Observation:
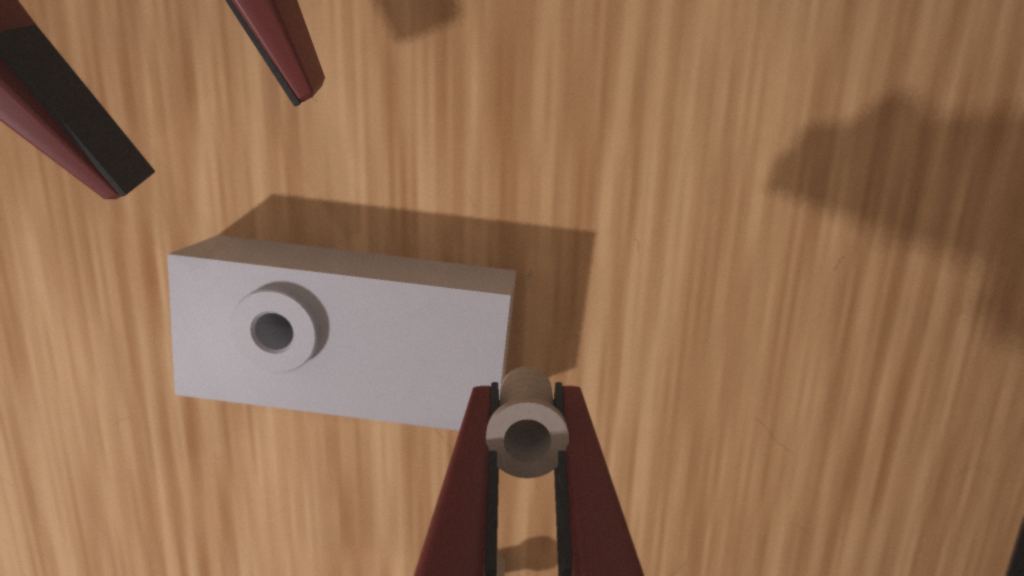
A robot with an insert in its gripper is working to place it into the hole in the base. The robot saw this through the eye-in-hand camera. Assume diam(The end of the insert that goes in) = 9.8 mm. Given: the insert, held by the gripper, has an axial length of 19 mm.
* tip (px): x=526, y=390
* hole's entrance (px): x=272, y=332
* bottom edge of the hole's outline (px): x=274, y=351
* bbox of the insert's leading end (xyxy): [500, 366, 551, 414]
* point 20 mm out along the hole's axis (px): x=233, y=363
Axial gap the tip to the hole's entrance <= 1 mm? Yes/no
no
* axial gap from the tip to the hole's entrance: 39.1 mm
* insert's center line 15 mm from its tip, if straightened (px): x=521, y=431
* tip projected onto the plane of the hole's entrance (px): x=533, y=321
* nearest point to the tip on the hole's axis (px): x=185, y=402
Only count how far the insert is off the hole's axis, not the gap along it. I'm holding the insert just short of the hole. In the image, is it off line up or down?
up
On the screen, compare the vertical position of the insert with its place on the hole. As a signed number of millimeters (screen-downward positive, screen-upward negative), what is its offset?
-4.4 mm
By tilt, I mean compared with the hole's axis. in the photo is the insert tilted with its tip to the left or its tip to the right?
left
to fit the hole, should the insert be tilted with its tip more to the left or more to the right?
right
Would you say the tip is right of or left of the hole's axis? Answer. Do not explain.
right
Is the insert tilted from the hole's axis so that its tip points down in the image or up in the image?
down
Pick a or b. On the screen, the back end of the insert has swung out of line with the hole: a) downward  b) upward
b
